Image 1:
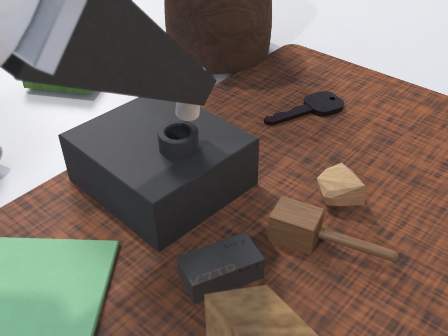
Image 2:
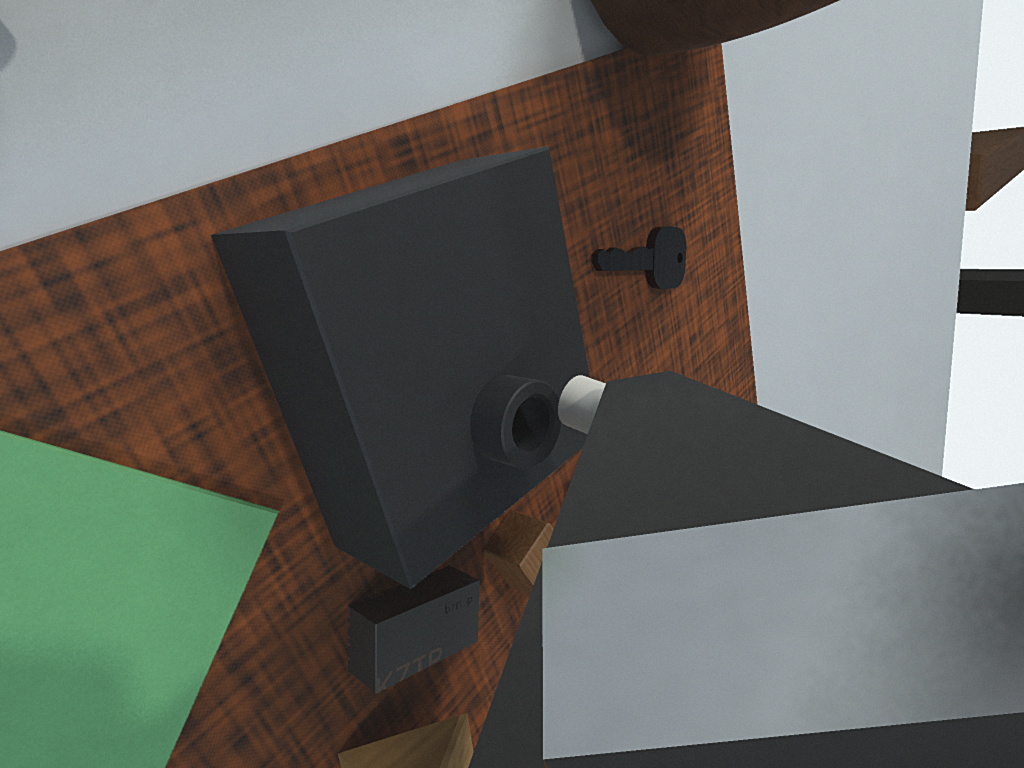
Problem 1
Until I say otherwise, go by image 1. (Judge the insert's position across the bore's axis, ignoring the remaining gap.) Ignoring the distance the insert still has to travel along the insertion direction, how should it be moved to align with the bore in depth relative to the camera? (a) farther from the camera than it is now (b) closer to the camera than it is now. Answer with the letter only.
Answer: b
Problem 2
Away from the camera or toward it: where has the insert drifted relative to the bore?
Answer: Away from it
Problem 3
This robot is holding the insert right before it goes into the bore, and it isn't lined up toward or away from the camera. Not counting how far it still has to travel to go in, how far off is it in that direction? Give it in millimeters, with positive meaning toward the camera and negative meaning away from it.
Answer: -8 mm
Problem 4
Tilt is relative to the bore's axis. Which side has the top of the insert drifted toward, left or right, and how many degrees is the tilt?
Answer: Right, 6°
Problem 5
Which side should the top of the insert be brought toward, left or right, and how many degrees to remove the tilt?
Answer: Left, 6°
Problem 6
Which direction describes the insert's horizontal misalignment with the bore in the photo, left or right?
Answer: Right
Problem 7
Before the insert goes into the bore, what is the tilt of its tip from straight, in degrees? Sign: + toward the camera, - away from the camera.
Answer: -8°
